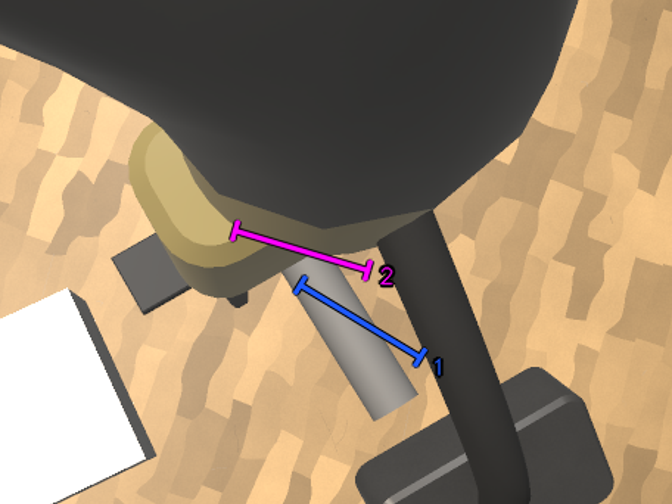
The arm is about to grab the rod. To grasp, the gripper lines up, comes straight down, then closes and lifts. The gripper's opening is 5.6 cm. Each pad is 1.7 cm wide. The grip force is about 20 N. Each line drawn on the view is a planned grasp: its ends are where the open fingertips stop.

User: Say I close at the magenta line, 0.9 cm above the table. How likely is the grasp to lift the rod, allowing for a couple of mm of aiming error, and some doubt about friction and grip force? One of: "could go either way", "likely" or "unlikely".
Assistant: unlikely
